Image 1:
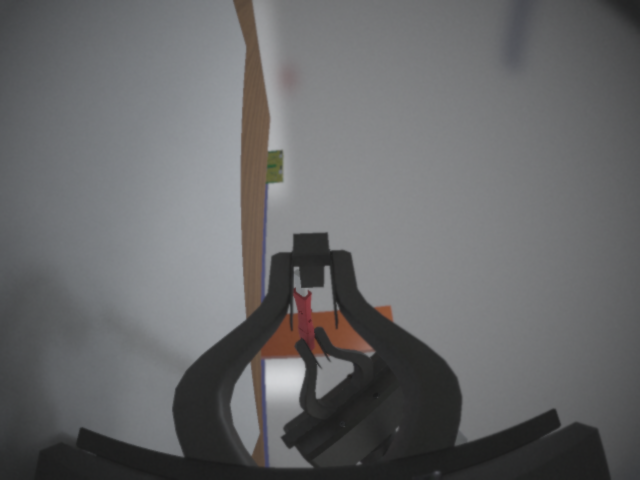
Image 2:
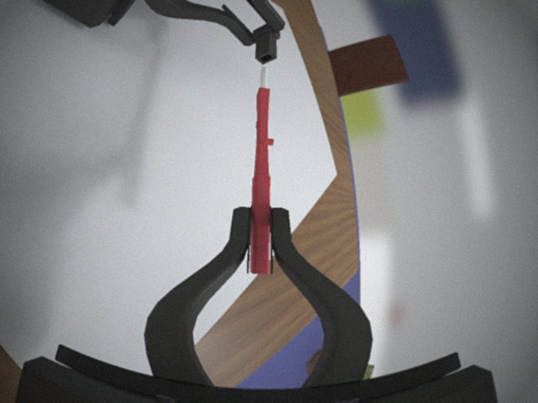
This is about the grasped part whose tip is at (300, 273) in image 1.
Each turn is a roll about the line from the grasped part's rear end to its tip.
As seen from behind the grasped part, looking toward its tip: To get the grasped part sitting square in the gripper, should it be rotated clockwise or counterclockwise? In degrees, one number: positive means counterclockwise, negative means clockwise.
12
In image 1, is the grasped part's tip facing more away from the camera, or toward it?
toward
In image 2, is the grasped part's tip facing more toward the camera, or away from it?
away
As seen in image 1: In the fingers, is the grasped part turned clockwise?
no
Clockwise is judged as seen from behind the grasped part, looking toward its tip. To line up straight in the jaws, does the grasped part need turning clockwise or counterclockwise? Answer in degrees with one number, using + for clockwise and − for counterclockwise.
-12
